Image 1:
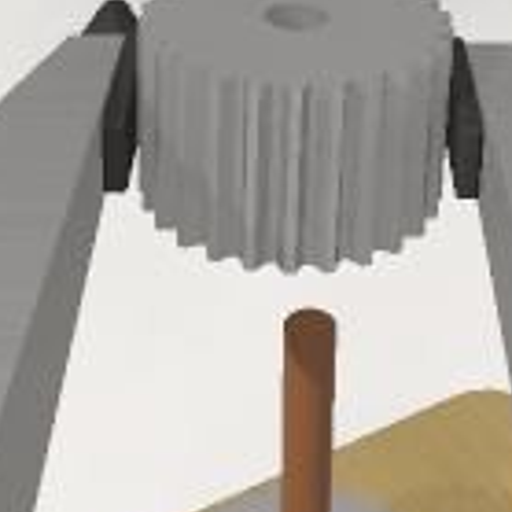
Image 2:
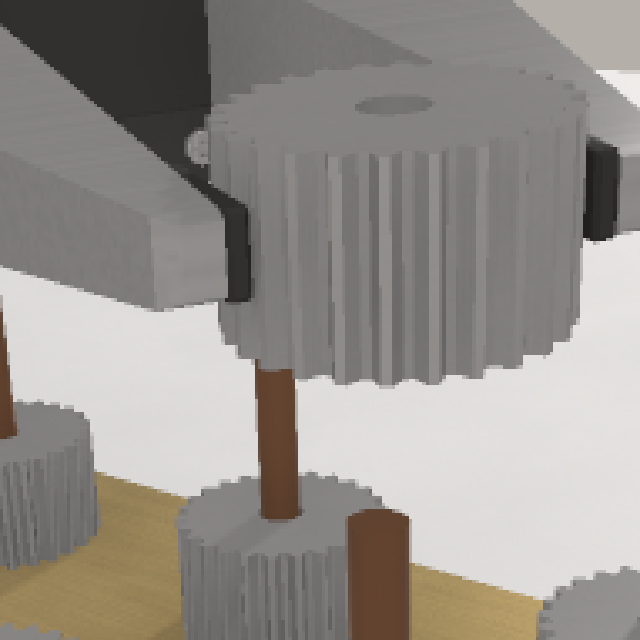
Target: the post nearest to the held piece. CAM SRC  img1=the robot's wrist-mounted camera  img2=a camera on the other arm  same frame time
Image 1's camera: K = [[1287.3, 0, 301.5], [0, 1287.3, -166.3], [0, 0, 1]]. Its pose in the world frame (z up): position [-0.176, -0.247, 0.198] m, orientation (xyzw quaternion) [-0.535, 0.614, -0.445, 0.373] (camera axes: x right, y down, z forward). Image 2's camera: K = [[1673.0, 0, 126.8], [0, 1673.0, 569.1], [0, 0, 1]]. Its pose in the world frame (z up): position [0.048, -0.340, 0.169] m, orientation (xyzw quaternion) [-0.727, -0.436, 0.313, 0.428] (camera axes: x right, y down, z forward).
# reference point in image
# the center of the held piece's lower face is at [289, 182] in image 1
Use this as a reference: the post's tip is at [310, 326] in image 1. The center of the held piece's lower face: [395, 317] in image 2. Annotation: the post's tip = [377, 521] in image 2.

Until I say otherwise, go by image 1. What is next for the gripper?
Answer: Tilt the held piece's upper end 3° closer to the camera, pivoting on its bottom. Move the held piece 2.4 mm right and 1.0 mm farther from the camera. Then slide it straight on.
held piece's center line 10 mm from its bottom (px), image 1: [293, 91]
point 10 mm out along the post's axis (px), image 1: [312, 245]
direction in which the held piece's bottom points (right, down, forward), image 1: [-0.04, 0.96, 0.28]
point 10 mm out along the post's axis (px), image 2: [376, 416]
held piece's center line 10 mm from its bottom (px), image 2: [394, 202]
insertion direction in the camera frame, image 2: [0.08, 0.90, 0.44]
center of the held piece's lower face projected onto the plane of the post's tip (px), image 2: [398, 512]
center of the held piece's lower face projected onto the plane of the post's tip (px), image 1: [287, 332]
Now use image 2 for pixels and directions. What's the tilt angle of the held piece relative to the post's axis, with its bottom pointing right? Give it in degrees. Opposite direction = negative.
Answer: 0
